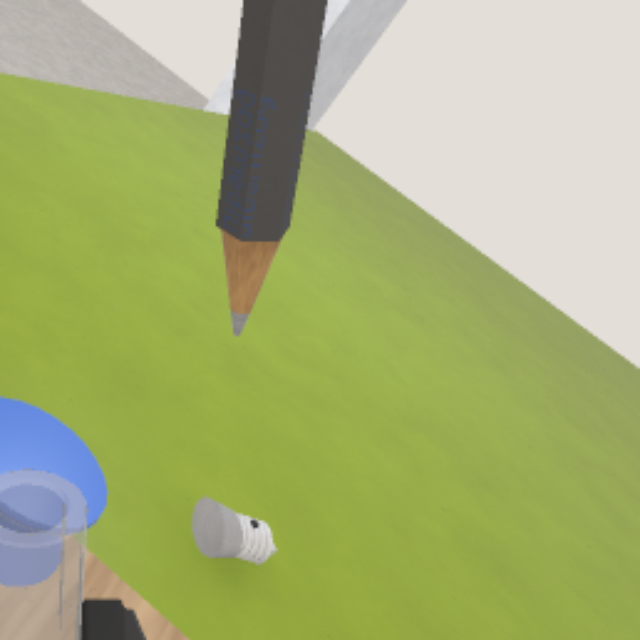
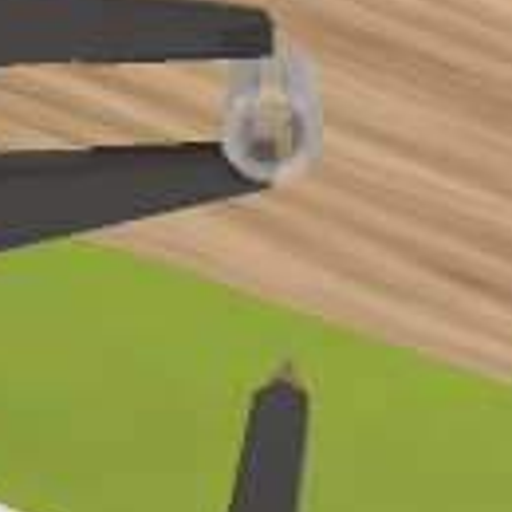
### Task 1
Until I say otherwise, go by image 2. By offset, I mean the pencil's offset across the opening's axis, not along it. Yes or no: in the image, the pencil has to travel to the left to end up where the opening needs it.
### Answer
Yes
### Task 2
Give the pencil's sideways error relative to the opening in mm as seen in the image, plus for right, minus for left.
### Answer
+2.2 mm
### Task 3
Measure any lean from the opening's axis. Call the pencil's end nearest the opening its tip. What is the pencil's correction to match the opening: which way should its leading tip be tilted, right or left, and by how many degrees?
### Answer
Left, 5 degrees
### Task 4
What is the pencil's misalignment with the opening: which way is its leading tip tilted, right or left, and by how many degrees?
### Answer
Right, 5 degrees
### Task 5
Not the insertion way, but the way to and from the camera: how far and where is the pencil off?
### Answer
29.2 mm too far from the camera
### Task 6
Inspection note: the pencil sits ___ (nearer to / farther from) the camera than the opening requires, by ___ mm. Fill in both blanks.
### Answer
Farther from, 29.2 mm
